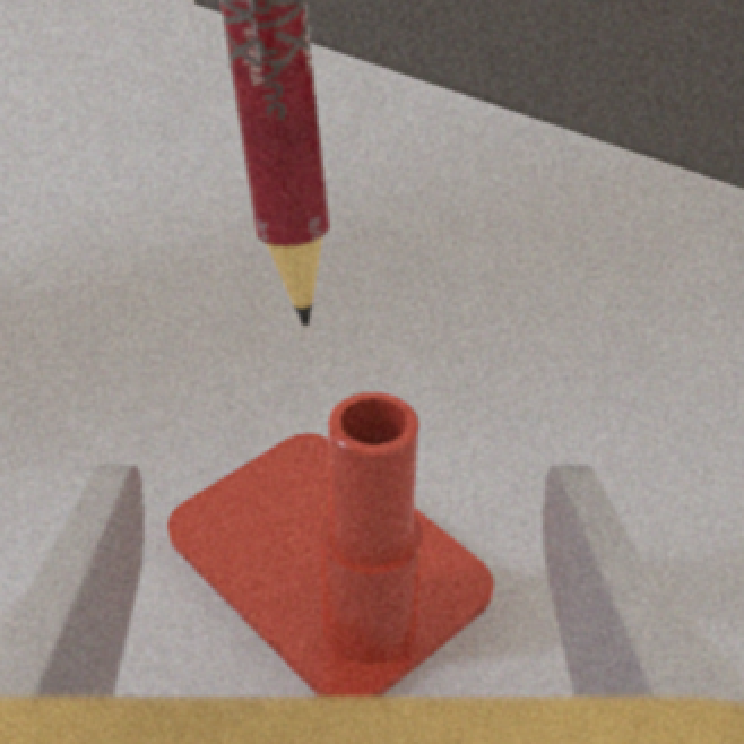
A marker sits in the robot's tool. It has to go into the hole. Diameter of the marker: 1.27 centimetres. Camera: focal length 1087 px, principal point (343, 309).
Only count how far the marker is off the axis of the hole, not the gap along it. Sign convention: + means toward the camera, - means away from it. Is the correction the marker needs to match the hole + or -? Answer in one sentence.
The correction is -.

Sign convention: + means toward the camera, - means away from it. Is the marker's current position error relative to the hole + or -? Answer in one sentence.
The error is +.

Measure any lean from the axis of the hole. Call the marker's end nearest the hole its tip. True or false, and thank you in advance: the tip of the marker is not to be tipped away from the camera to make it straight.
False

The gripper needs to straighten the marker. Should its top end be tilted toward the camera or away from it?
toward

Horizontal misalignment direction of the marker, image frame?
left

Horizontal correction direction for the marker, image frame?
right

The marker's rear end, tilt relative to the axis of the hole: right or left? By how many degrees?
left, 5°
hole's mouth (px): (373, 421)
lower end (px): (305, 324)
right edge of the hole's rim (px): (407, 420)
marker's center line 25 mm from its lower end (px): (289, 202)
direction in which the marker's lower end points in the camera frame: [0.09, 0.82, 0.56]
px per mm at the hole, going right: 5.1
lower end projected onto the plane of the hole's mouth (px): (308, 426)
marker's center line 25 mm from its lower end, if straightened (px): (302, 206)
